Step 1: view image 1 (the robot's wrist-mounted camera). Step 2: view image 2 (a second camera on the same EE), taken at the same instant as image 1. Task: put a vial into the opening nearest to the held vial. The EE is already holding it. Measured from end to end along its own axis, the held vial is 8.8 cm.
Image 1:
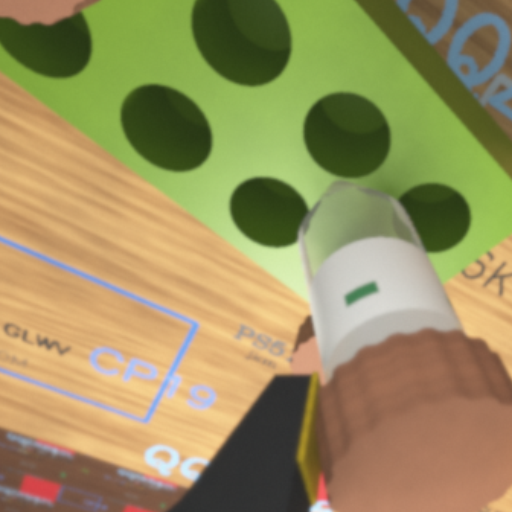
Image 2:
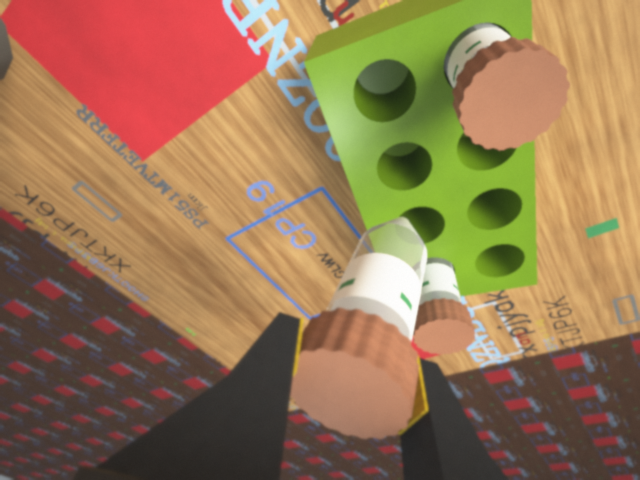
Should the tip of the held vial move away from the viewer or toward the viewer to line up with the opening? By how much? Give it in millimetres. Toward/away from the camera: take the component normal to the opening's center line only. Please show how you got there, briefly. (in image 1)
Image 1: tip at [339, 192], opening at [347, 137]
Image 2: tip at [401, 223], opening at [404, 167]
Let g be the gap along the axis, d the offset away from image 1's camera, and s the offset to the right in image 1
s ≈ 1.6 mm
In image 1 it looks 13.4 mm out along the axis: 0.39 g + 0.92 d - 0.01 s = 13.4
In image 2 it looks 23.4 mm out along the axis: 0.5 g - 0.49 d - 0.71 s = 23.4
Solving: g = 44.8 mm, d = -4.4 mm
=> 4.4 mm away

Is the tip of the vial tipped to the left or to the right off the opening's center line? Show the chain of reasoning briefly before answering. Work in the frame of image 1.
Tip at [339, 192]
50 mm back along its center line: [381, 313]
If it were straight, that would be at [310, 314]
The difference has a component of 68.2 px to the right
At about 5.22 px/mm, that's 68.2 / 5.22 = 13.1 mm
Its back end leans asin(13.1 / 50) = 15° that way, so its tip points to the left
=> left
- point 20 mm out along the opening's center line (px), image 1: [340, 164]
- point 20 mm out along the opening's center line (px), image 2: [407, 188]
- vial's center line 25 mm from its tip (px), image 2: [390, 255]
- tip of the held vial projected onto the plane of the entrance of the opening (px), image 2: [395, 171]
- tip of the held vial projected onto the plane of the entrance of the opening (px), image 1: [355, 125]

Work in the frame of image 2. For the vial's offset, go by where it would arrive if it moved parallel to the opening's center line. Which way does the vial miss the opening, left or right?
left

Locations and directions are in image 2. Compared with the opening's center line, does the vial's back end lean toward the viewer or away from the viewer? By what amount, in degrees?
10° toward

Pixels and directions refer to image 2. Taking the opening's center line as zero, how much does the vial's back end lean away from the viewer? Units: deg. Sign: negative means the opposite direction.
-10
